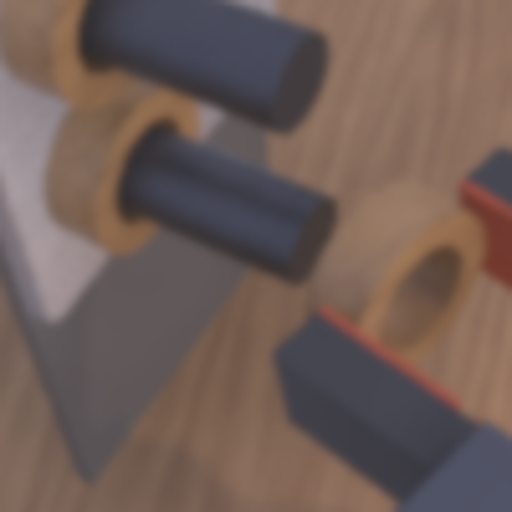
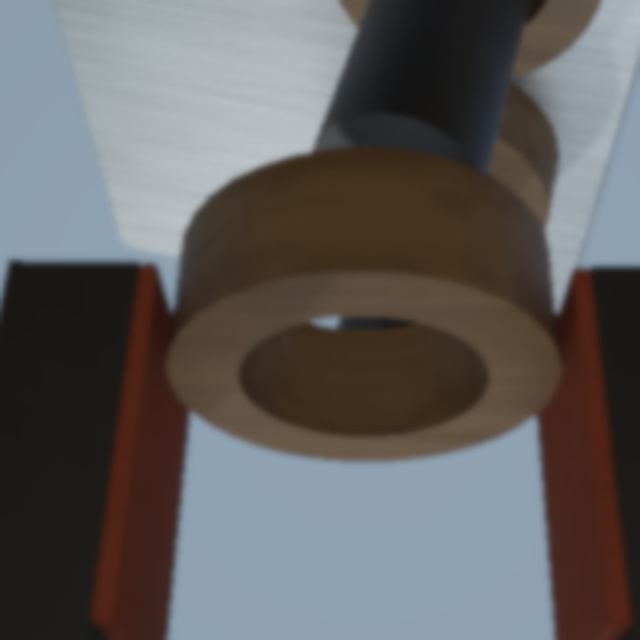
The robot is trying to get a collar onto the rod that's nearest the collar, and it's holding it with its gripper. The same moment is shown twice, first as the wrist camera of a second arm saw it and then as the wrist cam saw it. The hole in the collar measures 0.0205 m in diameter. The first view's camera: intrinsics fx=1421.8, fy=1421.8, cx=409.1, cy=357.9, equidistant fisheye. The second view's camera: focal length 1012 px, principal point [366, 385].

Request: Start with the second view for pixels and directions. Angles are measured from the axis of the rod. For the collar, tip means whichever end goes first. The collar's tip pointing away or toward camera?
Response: toward
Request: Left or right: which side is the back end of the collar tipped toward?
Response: Right
